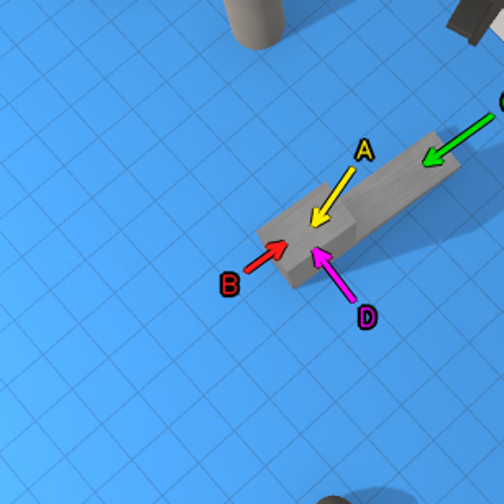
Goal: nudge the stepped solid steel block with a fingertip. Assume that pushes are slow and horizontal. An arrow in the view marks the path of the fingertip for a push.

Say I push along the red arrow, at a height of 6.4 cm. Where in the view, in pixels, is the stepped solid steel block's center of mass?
(326, 228)

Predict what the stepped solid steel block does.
It slides along with almost no turn.
